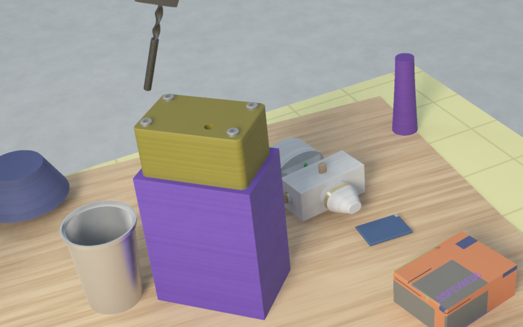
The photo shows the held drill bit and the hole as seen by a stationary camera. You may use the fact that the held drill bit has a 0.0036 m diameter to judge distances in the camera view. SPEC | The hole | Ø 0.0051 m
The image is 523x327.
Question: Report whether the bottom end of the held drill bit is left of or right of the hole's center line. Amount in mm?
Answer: 25.4 mm left
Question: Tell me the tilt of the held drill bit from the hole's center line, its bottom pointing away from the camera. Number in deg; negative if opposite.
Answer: 12
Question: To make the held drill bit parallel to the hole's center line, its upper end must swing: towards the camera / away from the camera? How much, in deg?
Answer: 12° away
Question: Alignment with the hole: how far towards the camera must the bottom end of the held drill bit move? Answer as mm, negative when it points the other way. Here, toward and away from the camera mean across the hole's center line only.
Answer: 5.5
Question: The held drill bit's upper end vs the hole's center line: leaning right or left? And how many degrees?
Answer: 15° right
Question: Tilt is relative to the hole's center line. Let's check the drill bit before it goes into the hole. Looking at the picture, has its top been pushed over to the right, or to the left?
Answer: Right
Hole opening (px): (209, 126)
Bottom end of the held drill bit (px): (147, 89)
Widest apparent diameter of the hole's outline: 11 px
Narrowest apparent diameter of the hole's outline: 5 px
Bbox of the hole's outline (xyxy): [204, 123, 214, 129]
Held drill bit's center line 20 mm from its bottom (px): (152, 53)
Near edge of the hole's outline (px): (210, 129)
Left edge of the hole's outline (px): (204, 127)
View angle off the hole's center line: 60°
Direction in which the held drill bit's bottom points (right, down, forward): [-0.21, 0.73, 0.65]
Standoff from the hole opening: 21.5 mm
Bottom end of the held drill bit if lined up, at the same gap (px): (203, 85)
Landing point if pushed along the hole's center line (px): (154, 129)
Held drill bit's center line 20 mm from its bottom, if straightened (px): (140, 49)
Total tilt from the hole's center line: 19°
